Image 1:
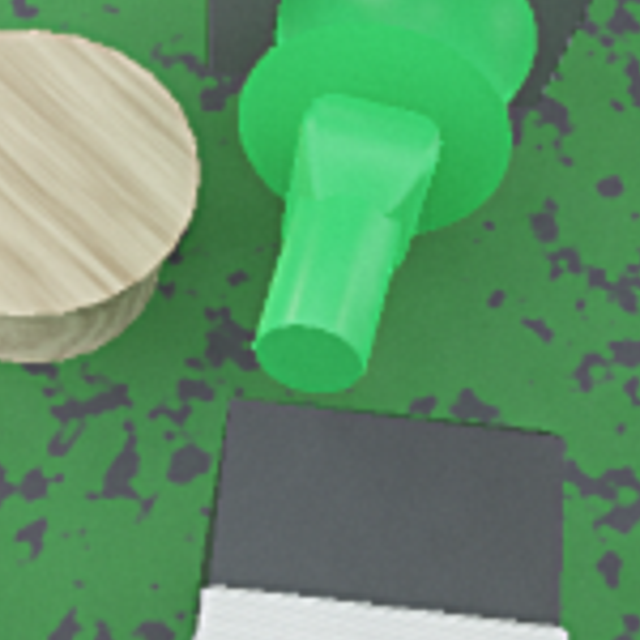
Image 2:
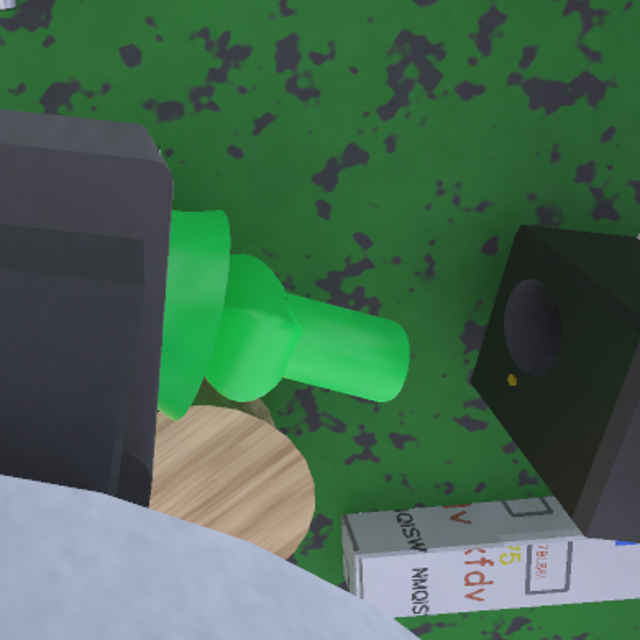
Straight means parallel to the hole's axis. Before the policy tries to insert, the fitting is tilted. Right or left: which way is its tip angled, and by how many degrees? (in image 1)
Left, 9 degrees
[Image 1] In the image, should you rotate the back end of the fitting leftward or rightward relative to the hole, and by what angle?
Leftward, 9°
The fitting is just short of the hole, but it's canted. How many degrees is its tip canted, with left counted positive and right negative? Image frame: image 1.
+9°
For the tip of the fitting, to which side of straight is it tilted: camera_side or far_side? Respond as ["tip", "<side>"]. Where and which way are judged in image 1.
["tip", "camera_side"]
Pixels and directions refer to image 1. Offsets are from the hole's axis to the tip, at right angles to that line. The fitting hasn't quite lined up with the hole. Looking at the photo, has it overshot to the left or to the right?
It has overshot to the left.
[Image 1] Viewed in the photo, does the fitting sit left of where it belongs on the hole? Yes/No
Yes
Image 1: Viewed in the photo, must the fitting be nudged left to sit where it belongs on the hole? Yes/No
No
